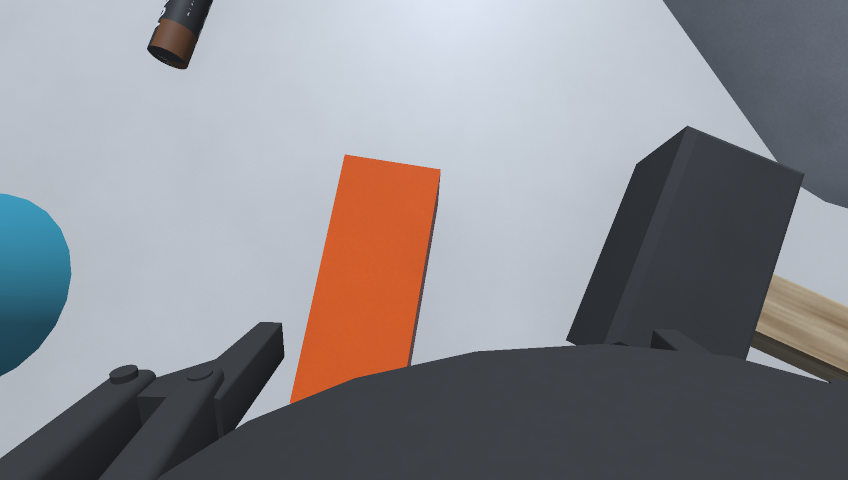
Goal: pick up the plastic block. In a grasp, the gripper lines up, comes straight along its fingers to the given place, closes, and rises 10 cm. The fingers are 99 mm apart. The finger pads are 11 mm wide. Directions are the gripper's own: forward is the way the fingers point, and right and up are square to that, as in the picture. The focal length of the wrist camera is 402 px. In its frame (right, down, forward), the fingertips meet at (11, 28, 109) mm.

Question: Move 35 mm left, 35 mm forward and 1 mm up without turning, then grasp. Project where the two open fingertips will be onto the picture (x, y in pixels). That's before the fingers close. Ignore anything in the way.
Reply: (220, 288) and (497, 292)

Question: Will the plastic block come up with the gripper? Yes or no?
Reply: Yes

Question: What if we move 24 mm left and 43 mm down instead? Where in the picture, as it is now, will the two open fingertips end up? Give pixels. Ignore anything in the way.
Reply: (212, 470) and (546, 477)

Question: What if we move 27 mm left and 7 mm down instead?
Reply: (187, 363) and (545, 370)

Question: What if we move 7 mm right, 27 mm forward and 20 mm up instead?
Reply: (329, 243) and (635, 248)
